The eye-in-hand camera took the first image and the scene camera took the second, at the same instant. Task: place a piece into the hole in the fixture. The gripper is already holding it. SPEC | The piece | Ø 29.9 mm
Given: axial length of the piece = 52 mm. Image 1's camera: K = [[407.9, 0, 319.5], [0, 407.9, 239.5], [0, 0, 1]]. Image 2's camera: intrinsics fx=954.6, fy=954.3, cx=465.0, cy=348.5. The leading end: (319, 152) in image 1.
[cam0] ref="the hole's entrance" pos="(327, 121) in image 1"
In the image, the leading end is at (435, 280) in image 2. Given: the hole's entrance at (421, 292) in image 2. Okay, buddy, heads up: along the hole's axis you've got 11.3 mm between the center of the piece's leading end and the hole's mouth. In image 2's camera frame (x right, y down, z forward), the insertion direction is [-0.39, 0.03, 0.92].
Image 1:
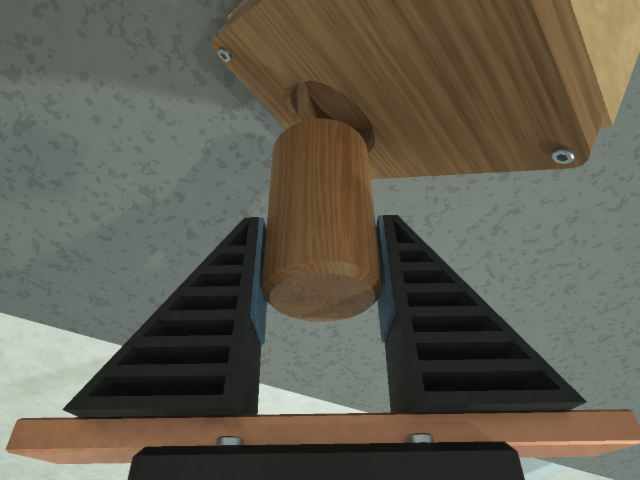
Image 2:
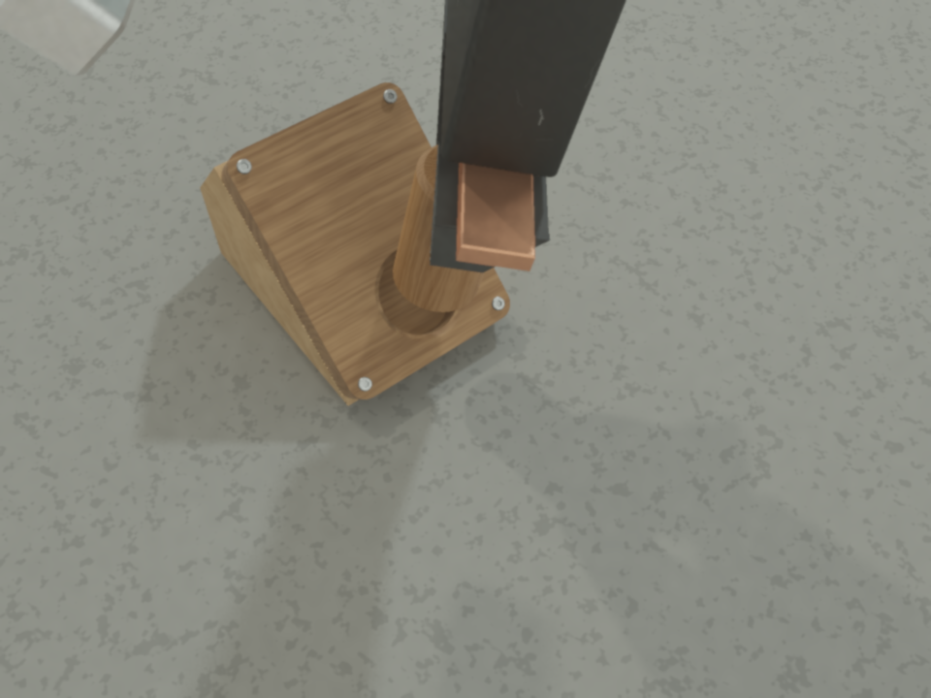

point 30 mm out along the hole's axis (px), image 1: (281, 194)
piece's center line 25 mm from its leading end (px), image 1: (320, 214)
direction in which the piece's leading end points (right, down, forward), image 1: [-0.01, -0.82, 0.57]
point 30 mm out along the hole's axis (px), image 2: (453, 283)
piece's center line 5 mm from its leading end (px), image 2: (438, 270)
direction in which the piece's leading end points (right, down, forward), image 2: [-0.20, 0.56, 0.80]
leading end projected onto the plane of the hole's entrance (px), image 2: (423, 283)
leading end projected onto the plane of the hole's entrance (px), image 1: (336, 126)
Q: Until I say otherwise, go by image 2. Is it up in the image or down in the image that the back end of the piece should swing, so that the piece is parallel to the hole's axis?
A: down
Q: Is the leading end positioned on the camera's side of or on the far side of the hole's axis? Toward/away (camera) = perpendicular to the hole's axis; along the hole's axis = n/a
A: far side
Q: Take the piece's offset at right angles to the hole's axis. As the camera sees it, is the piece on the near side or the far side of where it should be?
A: the far side
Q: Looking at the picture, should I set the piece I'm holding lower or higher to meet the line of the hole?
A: lower
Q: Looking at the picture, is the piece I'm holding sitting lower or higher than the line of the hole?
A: higher
